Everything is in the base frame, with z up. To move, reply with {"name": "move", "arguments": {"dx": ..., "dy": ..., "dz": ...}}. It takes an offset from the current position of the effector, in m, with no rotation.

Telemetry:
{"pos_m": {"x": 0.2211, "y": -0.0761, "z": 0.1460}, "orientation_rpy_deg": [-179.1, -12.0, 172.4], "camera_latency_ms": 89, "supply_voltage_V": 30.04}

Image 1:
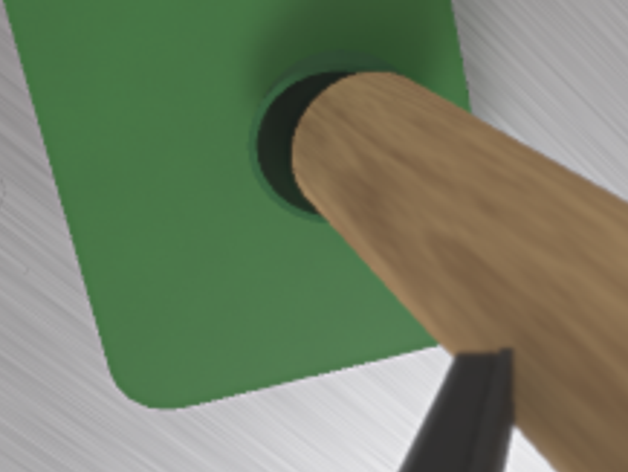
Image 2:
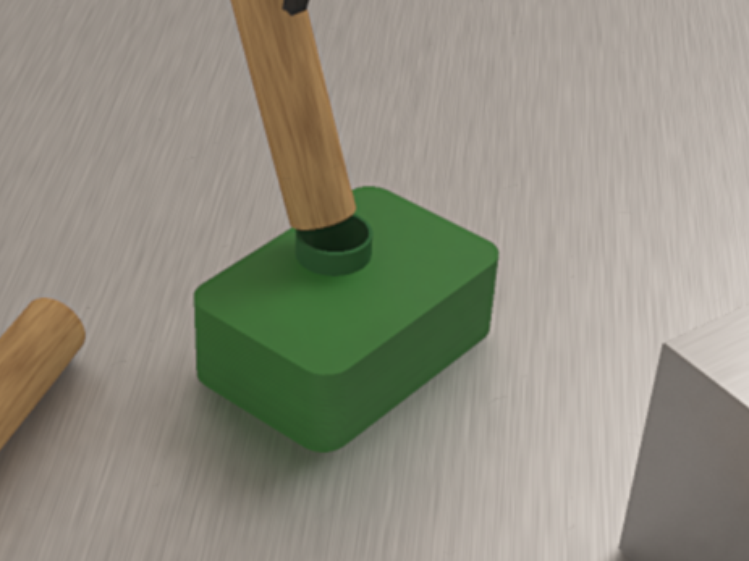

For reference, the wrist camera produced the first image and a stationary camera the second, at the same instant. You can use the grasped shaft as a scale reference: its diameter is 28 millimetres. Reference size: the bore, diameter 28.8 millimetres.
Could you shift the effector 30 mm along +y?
{"name": "move", "arguments": {"dx": 0.0000, "dy": 0.0300, "dz": 0.0000}}
